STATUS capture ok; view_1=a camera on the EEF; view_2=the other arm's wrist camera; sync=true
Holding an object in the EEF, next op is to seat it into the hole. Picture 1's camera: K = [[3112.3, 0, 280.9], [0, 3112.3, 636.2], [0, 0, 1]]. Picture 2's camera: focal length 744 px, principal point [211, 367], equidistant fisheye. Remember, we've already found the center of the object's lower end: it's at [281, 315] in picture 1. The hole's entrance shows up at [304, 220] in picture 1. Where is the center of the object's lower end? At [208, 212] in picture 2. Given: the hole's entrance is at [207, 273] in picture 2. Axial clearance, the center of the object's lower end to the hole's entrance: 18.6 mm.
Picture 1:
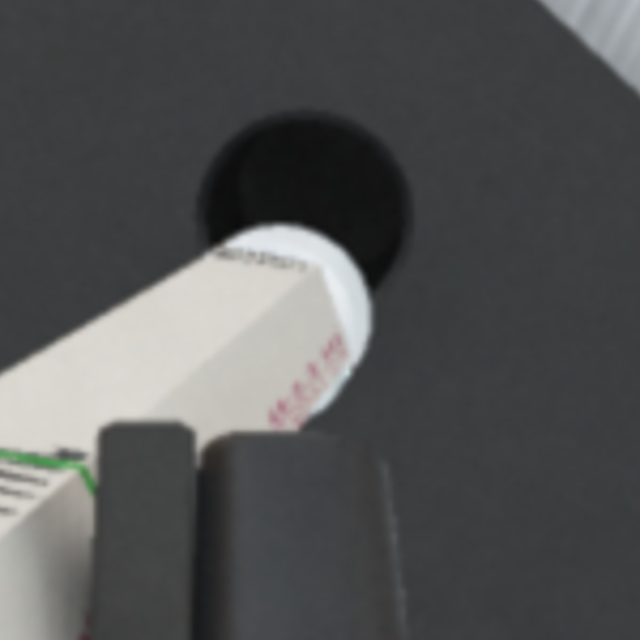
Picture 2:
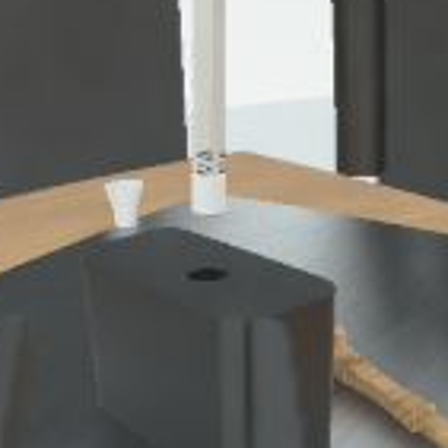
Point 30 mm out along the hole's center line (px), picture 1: [282, 252]
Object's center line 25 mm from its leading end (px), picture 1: [234, 359]
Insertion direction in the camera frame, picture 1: [0.05, -0.19, 0.98]
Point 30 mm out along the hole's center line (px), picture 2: [202, 180]
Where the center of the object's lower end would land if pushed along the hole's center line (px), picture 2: [211, 268]
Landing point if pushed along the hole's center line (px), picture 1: [295, 289]
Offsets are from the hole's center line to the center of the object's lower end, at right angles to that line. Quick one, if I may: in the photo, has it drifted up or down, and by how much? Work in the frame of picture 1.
Down, 4.3 mm
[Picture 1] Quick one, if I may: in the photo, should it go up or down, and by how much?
Up, 4.3 mm
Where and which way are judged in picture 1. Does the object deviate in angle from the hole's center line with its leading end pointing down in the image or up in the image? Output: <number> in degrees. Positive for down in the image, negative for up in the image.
0.0
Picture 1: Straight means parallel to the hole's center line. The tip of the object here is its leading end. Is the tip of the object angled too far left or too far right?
Too far right
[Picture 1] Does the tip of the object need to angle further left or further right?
Further left
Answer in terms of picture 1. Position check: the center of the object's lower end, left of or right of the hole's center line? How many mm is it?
0.6 mm left
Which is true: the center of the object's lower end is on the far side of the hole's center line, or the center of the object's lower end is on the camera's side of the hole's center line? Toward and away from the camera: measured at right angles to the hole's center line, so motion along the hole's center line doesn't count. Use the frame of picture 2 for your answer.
Far side
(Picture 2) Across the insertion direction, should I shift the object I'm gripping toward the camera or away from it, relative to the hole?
I should shift it toward the camera.
